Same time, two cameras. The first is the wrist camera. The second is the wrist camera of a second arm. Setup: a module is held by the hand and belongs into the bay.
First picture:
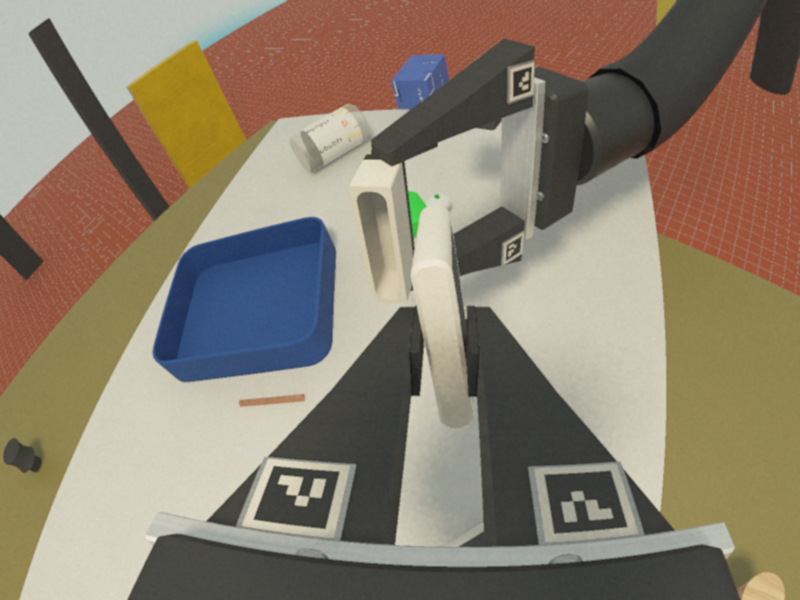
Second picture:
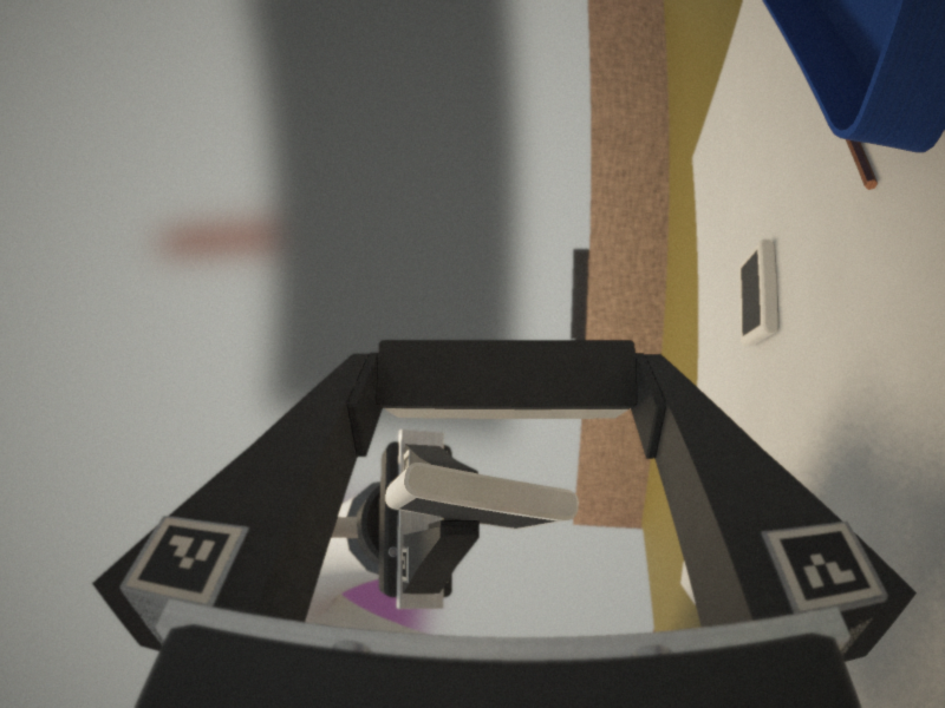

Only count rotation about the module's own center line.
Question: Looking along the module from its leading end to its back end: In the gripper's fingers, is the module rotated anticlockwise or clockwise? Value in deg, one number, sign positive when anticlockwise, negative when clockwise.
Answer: -9

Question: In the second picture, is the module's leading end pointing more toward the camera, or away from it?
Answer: Toward

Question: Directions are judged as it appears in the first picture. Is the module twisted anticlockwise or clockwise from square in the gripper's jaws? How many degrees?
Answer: Anticlockwise, 9 degrees

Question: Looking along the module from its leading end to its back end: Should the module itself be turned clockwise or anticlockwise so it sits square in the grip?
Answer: Anticlockwise

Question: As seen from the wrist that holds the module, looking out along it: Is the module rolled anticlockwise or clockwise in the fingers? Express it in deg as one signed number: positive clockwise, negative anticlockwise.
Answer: -9
